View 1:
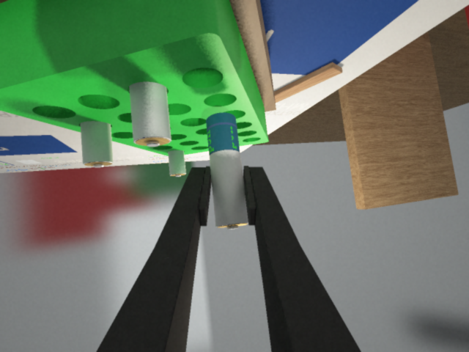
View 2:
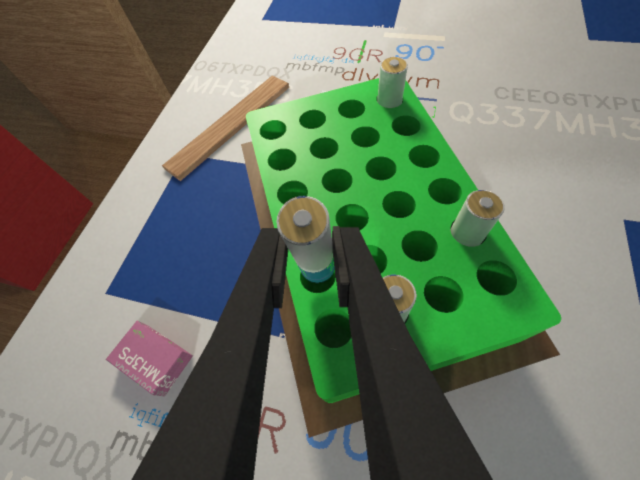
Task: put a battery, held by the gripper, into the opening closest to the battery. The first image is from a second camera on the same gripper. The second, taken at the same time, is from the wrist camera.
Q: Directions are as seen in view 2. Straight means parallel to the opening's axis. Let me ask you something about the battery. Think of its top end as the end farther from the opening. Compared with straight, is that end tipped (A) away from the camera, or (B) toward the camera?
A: B

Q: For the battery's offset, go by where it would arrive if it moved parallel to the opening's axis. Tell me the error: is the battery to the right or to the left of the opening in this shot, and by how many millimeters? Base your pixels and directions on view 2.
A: To the right, 0.9 millimeters

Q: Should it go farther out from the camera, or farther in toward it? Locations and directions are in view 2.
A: Farther in toward the camera, 0.8 mm.

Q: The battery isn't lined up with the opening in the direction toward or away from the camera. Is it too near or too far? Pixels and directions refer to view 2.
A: Too far
